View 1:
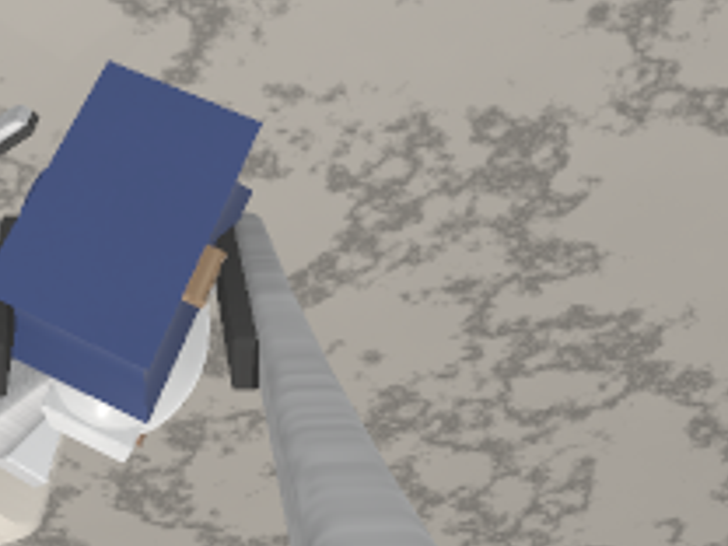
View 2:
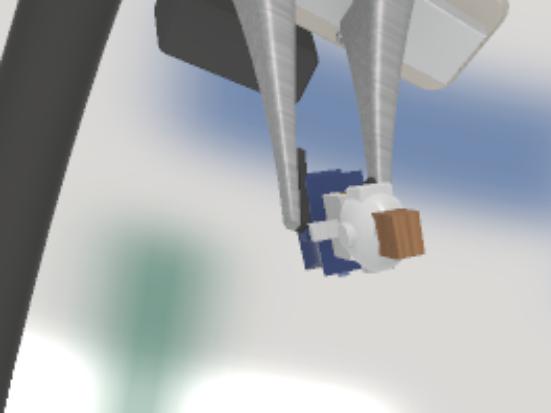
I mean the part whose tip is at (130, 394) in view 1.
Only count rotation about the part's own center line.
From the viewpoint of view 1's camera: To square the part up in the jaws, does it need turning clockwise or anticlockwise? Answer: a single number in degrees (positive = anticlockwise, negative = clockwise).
27
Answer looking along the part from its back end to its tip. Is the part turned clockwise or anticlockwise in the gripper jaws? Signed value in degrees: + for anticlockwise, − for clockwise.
-27
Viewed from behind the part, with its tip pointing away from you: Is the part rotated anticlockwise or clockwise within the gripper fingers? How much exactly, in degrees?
27° clockwise
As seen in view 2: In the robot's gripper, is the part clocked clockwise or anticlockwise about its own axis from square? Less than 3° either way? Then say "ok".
anticlockwise
